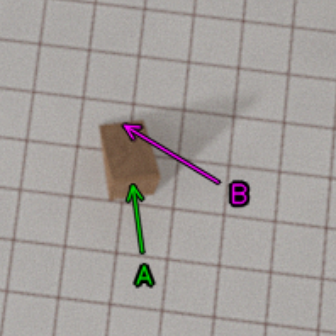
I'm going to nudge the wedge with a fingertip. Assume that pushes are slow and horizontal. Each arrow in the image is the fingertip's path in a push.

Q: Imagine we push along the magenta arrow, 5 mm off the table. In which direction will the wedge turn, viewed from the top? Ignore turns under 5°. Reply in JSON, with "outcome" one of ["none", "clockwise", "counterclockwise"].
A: {"outcome": "counterclockwise"}
